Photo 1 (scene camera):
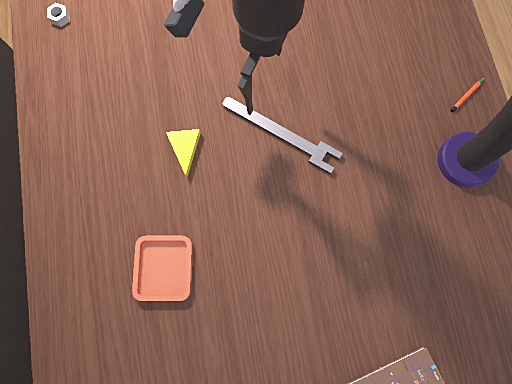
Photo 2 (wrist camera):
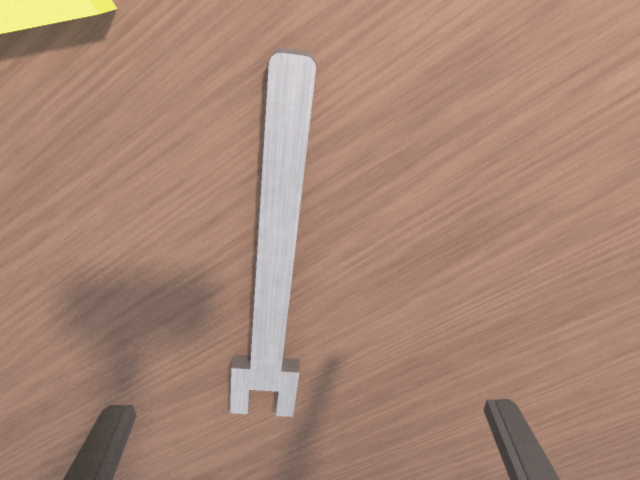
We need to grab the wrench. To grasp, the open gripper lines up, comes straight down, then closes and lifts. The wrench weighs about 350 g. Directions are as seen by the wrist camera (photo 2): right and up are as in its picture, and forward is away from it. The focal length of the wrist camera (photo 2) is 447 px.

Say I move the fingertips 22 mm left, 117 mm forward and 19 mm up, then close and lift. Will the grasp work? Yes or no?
Yes
